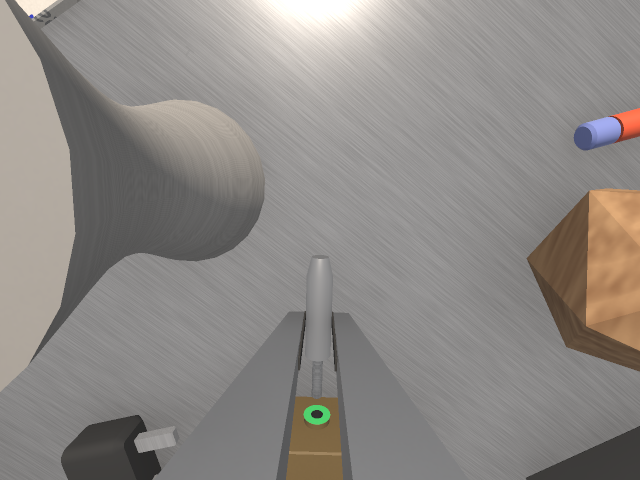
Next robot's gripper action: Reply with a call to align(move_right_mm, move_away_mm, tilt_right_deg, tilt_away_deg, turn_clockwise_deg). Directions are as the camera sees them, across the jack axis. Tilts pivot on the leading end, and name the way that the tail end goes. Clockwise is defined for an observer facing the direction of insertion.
align(0.3, 0.1, 0, 0, 0)
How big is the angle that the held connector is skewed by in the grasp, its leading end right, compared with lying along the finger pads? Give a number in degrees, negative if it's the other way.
0
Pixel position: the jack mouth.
x=316, y=414
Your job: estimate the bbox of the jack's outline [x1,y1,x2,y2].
[310, 410, 322, 418]
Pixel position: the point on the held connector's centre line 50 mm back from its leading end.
x=319, y=273
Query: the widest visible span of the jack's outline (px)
12 px
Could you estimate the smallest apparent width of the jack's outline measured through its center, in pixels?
9 px
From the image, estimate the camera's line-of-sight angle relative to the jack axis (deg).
51°
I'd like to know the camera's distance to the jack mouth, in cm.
14.0 cm
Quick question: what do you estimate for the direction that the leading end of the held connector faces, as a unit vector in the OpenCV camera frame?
[-0.03, 0.99, 0.17]
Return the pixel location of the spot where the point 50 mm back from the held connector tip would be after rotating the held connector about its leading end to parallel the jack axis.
x=319, y=273
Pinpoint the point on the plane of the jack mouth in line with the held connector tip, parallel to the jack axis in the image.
x=316, y=414
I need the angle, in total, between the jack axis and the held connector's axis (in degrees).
0°
